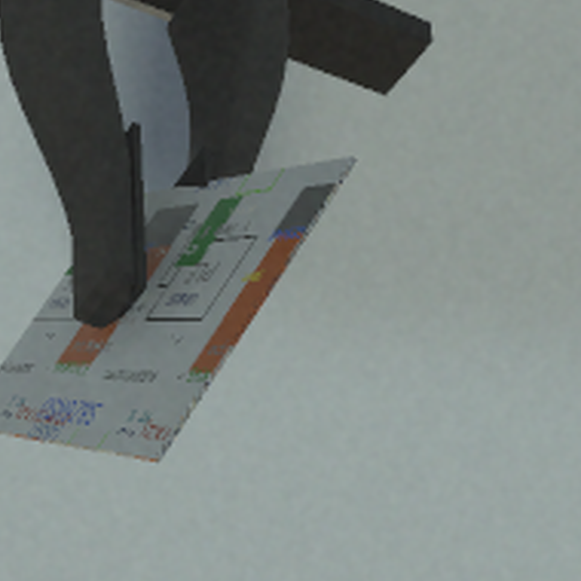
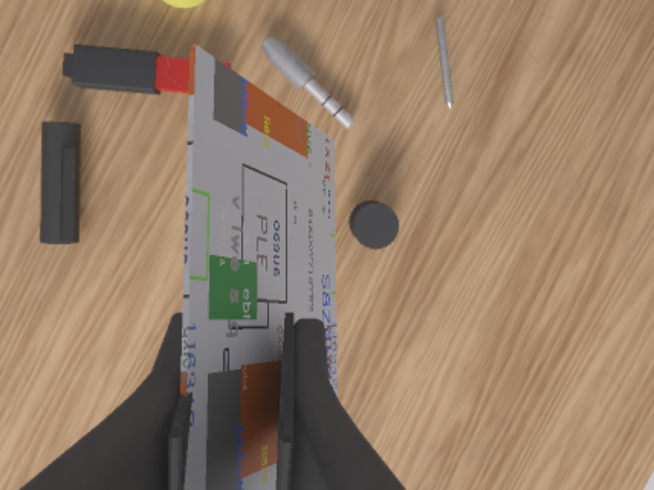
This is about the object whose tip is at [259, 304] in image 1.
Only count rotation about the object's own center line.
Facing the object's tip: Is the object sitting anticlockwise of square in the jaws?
No
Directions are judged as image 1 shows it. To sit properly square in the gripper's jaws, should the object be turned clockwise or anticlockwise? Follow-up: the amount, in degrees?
26° anticlockwise
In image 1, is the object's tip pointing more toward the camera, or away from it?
Toward
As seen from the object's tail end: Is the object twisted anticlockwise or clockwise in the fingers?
Anticlockwise
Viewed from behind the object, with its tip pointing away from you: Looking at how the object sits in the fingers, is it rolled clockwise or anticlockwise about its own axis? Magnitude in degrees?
26° anticlockwise
